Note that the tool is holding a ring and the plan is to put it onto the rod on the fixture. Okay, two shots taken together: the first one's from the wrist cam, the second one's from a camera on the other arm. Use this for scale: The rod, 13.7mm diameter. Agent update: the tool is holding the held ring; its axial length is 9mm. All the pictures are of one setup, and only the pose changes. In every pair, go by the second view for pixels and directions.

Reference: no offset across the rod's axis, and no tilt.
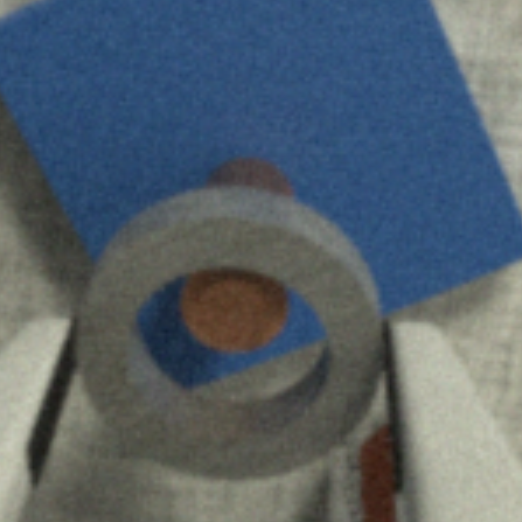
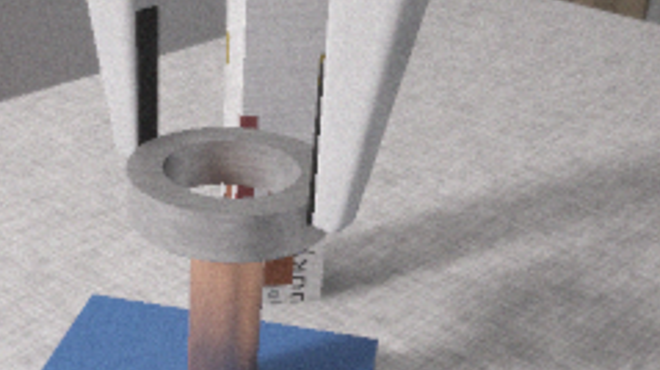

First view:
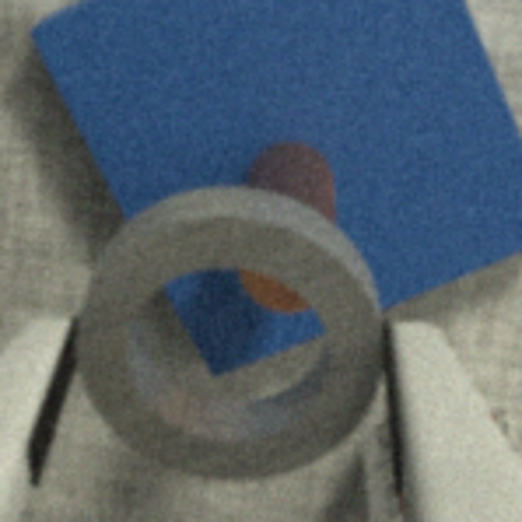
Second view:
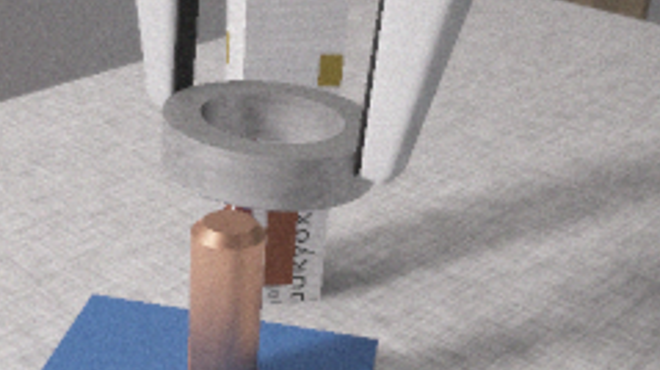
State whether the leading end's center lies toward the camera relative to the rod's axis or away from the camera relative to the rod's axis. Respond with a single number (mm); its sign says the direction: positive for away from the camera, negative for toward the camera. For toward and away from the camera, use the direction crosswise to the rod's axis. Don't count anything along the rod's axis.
-3
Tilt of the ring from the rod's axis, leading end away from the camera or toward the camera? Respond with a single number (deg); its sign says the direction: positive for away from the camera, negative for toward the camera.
-2
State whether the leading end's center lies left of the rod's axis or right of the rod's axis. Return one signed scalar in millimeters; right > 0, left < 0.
6
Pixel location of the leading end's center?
[266, 166]
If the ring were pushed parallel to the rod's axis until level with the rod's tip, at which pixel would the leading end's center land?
[262, 232]
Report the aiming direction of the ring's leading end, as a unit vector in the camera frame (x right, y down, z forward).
[-0.08, 0.85, 0.52]

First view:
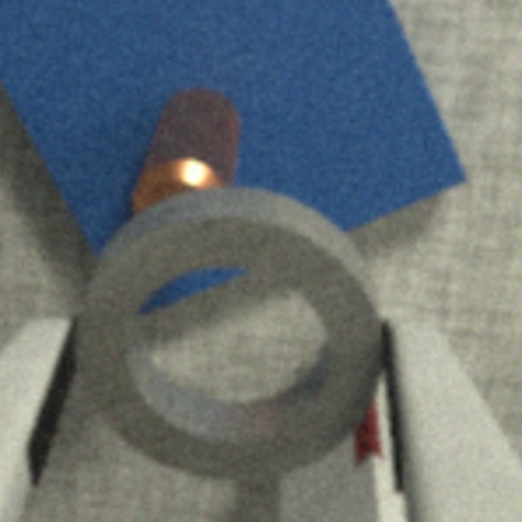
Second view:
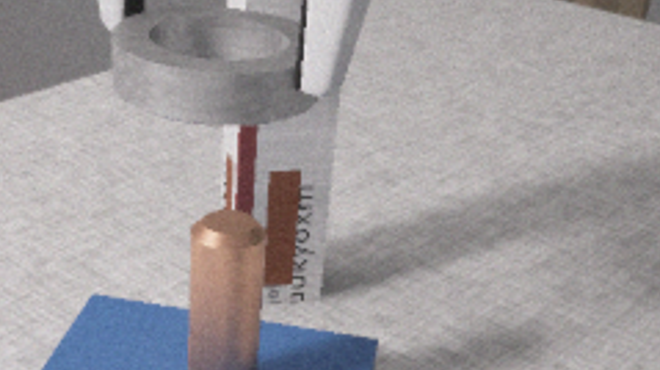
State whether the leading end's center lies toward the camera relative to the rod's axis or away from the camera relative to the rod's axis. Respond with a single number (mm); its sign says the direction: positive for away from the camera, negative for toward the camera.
9
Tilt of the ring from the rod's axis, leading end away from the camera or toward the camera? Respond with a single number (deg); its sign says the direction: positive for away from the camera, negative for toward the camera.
-1
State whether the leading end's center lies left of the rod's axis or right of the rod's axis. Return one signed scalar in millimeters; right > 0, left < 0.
-3
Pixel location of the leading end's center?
[215, 87]
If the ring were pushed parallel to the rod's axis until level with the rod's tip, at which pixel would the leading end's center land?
[212, 197]
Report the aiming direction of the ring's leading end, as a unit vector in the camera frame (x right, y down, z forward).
[-0.06, 0.84, 0.54]
